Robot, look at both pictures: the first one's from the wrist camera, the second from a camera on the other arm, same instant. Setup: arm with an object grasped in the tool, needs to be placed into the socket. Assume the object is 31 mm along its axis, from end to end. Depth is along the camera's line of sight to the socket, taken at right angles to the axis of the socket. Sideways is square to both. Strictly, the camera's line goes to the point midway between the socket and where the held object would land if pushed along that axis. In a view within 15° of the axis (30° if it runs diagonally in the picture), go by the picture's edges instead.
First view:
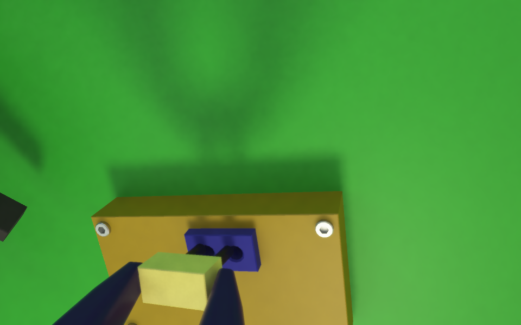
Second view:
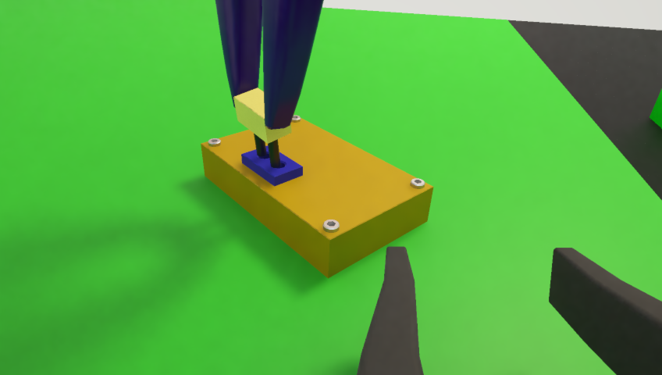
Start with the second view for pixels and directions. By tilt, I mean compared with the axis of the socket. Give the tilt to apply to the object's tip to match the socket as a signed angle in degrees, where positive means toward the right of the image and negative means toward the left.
-4°
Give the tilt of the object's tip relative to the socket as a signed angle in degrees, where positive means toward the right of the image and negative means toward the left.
+4°
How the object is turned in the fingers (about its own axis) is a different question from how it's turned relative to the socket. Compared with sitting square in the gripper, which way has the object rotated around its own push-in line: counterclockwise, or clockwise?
It has rotated counterclockwise, by 5 degrees.
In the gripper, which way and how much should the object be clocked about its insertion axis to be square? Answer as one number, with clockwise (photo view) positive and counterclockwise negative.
5°
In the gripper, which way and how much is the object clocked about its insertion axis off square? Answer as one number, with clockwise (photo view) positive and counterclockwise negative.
-5°
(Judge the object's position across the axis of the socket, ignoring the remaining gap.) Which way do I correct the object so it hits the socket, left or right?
right
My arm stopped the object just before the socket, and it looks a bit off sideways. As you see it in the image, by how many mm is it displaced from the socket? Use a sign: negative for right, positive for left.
+1.3 mm
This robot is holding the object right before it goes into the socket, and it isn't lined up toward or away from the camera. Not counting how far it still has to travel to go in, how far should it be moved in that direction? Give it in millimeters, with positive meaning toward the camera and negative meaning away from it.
-2.7 mm
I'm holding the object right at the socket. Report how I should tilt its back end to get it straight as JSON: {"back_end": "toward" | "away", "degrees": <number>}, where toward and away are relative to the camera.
{"back_end": "away", "degrees": 8}
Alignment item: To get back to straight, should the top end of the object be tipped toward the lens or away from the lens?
The top end should be tipped 8° away from the lens.
